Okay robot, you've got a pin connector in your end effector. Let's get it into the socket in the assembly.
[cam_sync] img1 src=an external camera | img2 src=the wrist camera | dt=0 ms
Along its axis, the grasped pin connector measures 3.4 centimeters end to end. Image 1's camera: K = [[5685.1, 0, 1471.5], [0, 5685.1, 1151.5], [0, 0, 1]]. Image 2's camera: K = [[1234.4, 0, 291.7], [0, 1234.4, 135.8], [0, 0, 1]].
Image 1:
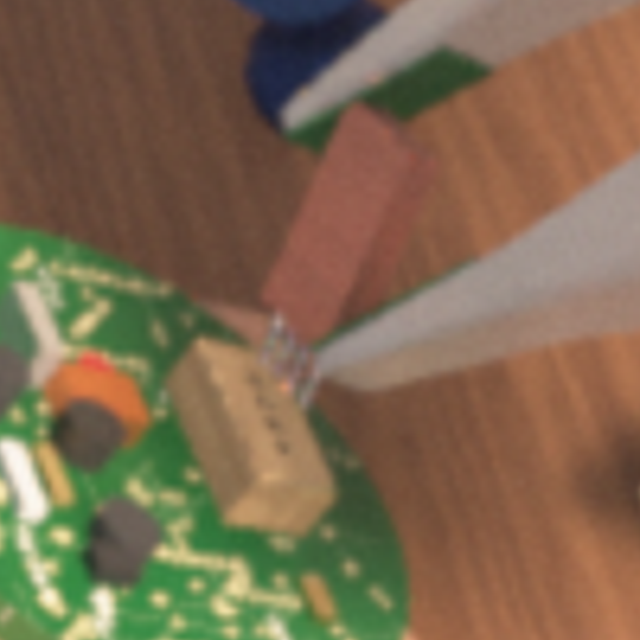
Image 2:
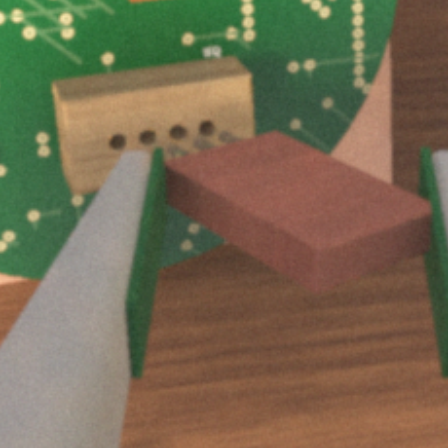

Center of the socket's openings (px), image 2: [163, 135]
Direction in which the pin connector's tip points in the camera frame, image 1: [-0.46, 0.83, 0.32]
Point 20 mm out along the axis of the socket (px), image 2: [206, 204]
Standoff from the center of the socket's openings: 3 mm
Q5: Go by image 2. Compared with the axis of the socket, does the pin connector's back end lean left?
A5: No
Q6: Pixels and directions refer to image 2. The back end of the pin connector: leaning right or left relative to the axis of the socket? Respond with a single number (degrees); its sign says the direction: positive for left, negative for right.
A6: -19
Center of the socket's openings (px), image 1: [269, 413]
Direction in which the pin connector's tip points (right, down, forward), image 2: [-0.60, -0.28, 0.75]
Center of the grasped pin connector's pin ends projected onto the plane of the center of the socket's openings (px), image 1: [266, 403]
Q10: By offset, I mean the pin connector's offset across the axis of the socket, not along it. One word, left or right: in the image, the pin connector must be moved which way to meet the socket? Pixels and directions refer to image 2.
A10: left
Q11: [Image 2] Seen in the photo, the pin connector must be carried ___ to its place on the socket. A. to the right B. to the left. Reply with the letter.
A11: B
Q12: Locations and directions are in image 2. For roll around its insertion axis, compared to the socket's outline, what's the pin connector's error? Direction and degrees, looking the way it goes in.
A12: Clockwise 2°
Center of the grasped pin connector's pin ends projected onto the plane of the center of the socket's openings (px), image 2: [177, 135]
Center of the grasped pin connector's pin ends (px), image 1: [281, 384]
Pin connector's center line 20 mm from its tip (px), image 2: [291, 202]
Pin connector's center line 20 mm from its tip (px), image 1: [349, 234]
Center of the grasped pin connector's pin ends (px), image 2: [184, 146]
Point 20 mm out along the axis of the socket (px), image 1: [359, 299]
